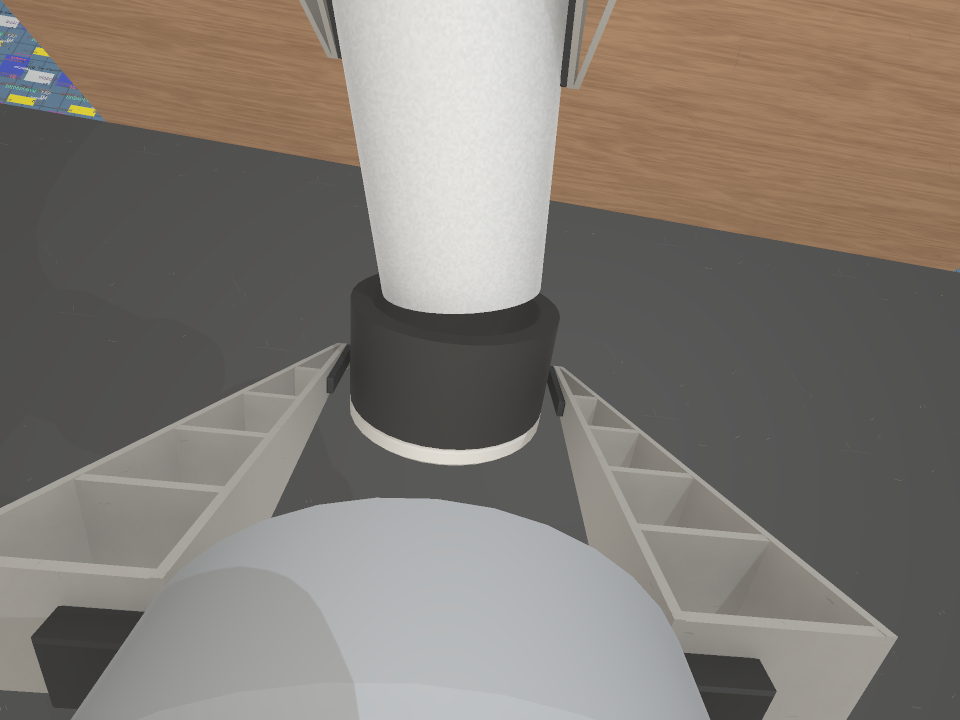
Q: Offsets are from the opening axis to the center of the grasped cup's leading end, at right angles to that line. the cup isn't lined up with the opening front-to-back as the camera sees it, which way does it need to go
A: forward, toward the camera

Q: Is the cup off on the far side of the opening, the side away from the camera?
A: Yes

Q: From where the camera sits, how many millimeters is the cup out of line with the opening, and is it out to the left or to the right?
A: 1.0 mm, to the right

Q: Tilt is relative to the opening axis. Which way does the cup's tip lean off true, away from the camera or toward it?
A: Toward

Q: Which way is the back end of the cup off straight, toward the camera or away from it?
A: Away from the camera, by 2°.

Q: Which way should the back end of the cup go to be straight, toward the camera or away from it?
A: Toward the camera, by 2°.

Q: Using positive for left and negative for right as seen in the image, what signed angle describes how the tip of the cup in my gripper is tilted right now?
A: -8°
